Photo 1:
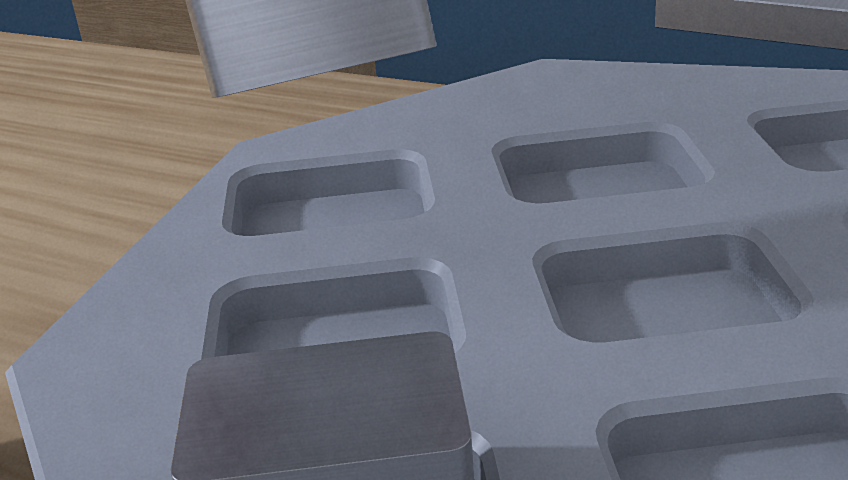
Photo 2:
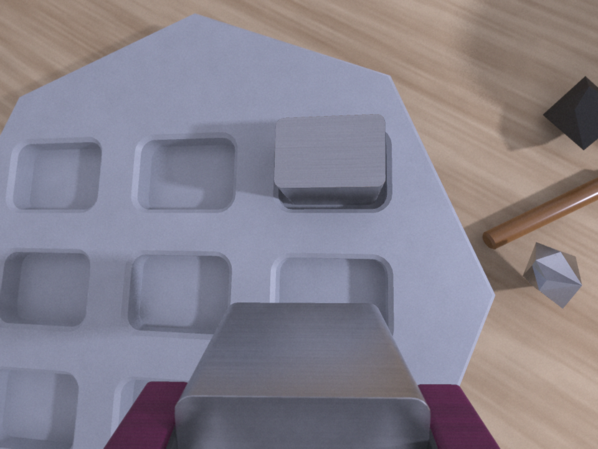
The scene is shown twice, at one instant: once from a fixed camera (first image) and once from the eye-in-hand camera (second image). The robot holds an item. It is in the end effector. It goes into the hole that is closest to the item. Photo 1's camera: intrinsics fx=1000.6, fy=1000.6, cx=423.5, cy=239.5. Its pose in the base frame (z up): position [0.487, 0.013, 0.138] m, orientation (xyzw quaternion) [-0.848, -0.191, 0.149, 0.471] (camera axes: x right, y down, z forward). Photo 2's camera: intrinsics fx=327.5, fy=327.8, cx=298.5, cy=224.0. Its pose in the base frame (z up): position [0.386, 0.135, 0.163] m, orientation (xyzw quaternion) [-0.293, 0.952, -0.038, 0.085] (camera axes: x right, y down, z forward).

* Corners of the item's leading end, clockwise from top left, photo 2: (225, 302), (380, 303), (376, 395), (229, 394)

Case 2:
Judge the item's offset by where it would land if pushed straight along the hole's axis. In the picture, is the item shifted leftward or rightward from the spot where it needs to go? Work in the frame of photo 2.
It's shifted leftward.
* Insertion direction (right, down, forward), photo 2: [0.14, 0.12, 0.98]
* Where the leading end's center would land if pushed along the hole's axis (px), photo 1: (355, 290)
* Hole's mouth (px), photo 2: (330, 299)

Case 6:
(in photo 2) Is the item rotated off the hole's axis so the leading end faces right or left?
Left

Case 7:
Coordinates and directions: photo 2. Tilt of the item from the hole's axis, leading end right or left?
Left
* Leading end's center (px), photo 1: (326, 68)
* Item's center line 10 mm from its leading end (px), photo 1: (314, 15)
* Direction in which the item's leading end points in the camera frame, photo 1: [0.22, 0.95, 0.23]
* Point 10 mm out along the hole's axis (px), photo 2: (328, 301)

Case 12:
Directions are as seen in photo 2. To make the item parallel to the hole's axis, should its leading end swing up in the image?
No

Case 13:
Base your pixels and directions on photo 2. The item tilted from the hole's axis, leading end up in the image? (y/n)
Yes
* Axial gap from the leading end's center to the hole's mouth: 50.7 mm
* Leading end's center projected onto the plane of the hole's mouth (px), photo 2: (317, 319)
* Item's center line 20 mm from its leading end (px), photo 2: (302, 402)
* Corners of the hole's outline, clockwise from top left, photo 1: (221, 283), (439, 258), (460, 353), (207, 383)
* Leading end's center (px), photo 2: (302, 350)

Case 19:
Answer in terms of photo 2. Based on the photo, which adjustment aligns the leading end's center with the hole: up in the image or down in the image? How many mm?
8.6 mm up

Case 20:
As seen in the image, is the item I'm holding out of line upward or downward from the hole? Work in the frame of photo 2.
downward
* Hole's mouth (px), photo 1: (332, 316)
